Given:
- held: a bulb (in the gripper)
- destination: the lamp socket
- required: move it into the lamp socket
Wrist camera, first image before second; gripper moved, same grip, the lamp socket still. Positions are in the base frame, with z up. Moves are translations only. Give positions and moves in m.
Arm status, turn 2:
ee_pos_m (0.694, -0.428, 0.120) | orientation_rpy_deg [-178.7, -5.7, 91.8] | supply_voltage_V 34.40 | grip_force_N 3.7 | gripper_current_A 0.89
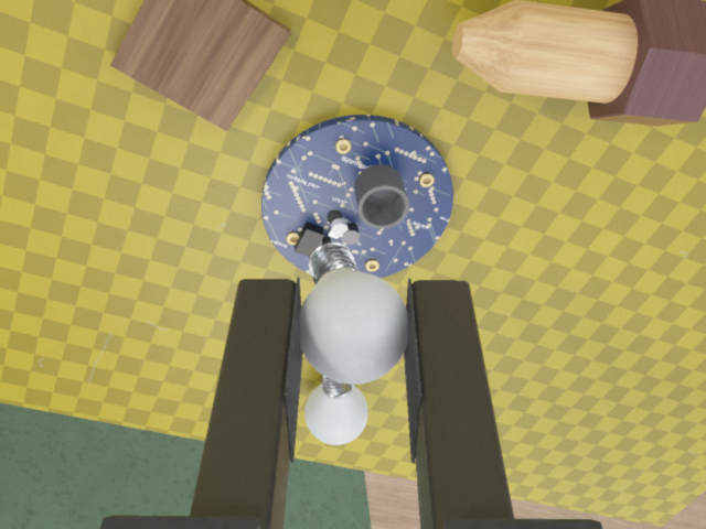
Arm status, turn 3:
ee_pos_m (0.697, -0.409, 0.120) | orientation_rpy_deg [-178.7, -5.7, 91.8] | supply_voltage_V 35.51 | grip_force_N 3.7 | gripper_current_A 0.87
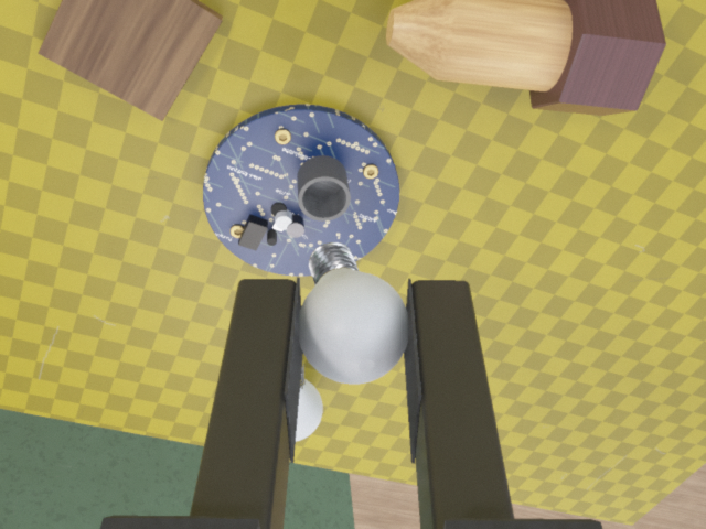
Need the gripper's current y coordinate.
-0.409 m
